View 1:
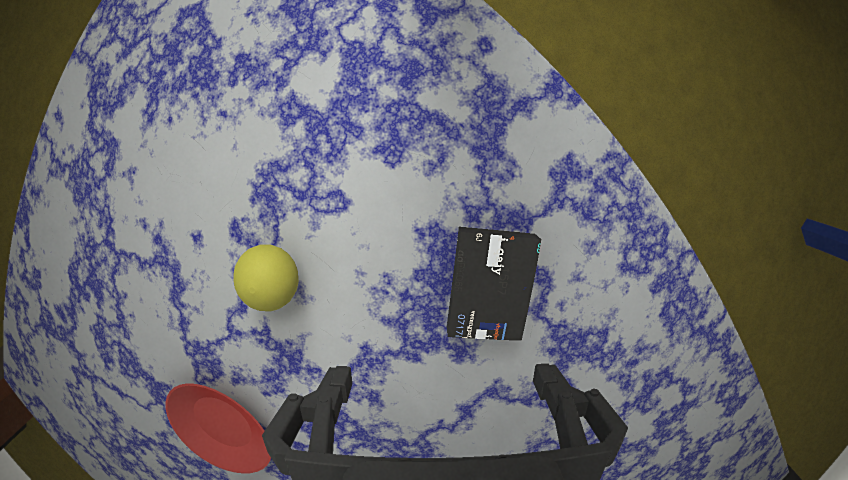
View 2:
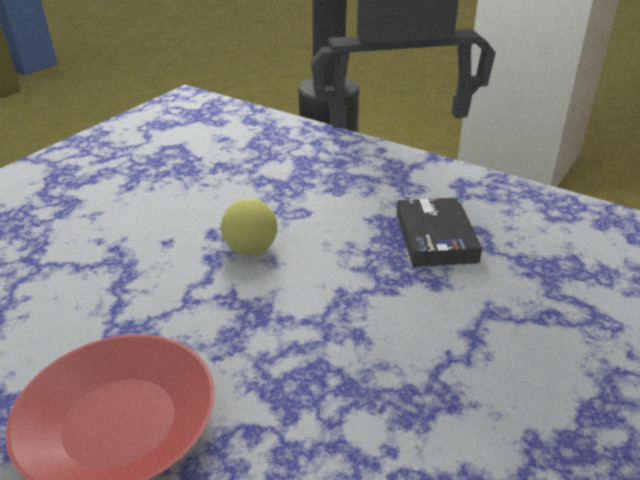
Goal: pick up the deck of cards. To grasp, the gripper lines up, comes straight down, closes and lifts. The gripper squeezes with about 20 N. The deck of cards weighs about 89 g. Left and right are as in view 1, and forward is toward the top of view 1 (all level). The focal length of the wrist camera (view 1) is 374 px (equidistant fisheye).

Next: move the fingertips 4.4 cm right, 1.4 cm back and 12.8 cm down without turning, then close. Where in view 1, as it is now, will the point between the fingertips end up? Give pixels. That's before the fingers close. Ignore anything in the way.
[487, 301]

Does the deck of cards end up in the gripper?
Yes.
